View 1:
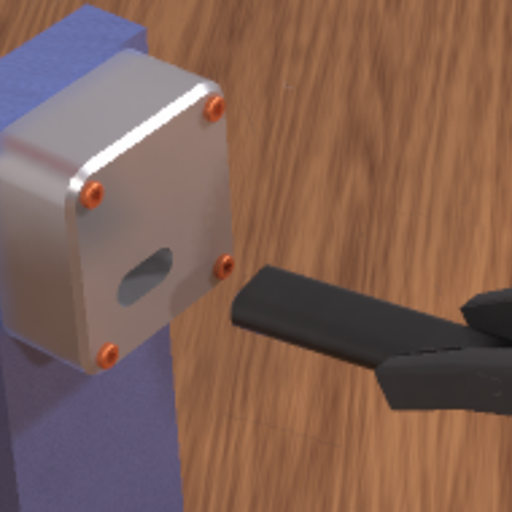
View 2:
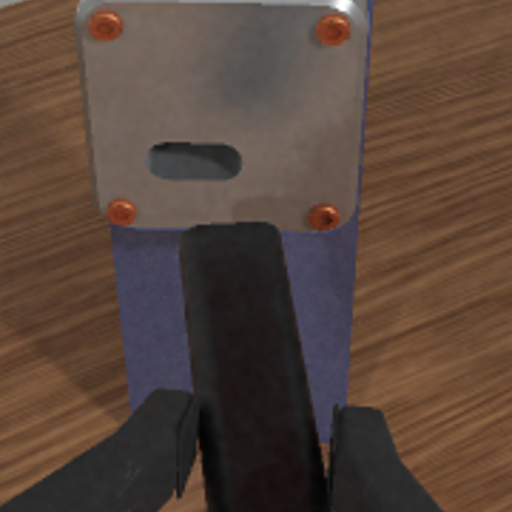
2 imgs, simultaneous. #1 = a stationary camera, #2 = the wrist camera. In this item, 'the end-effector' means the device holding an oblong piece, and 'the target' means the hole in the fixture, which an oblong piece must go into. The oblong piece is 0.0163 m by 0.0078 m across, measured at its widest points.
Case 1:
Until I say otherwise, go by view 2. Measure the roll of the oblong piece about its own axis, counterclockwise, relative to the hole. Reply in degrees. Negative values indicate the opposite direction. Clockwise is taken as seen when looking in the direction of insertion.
-1.7
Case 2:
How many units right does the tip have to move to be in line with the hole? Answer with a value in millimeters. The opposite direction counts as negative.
-7
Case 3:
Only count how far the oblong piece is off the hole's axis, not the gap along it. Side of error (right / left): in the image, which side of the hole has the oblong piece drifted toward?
Right
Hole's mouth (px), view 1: (145, 277)
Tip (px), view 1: (250, 294)
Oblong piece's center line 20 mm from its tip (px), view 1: (341, 323)
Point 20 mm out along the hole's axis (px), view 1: (224, 314)
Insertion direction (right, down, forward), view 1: [-0.78, -0.34, 0.53]
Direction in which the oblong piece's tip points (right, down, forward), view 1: [-0.87, -0.26, 0.43]
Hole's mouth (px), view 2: (193, 161)
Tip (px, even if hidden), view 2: (229, 239)
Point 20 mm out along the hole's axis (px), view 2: (182, 238)
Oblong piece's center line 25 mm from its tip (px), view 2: (245, 352)
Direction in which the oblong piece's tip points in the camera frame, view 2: [-0.17, -0.78, 0.61]
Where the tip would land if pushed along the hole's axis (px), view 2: (238, 162)
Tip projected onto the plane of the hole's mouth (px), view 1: (169, 258)
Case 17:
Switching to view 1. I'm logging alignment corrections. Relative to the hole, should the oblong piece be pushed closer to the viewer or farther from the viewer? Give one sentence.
It should be pushed closer to the viewer.
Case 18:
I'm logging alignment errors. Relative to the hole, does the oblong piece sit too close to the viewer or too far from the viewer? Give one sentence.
It sits too far from the viewer.
